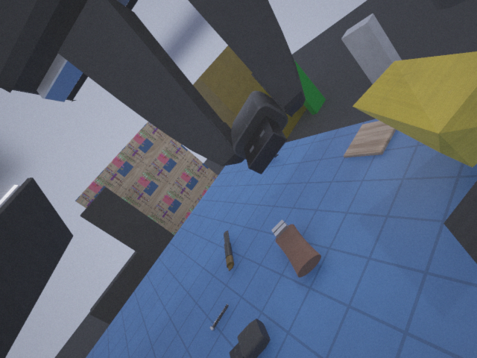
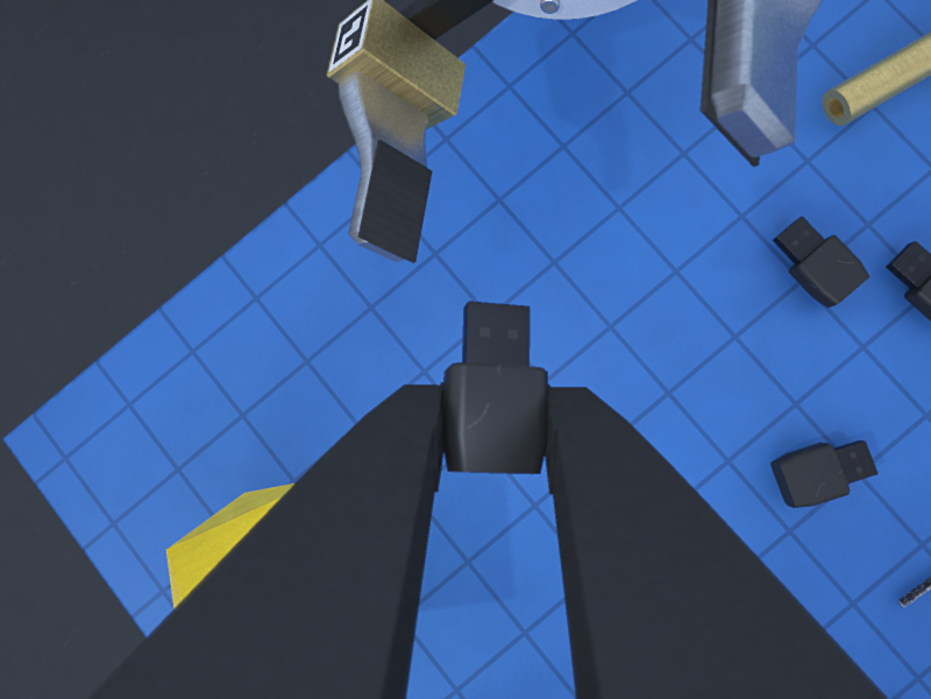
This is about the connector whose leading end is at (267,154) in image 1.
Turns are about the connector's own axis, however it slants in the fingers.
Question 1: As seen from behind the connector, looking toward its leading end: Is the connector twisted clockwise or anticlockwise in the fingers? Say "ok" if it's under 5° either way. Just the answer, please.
clockwise

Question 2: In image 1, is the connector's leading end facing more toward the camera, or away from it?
toward

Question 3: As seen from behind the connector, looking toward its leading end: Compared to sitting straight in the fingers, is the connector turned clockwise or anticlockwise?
clockwise

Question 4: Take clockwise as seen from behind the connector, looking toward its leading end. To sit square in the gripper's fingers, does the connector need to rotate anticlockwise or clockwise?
anticlockwise

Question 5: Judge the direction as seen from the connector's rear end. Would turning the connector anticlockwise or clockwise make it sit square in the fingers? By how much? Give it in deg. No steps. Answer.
14° anticlockwise
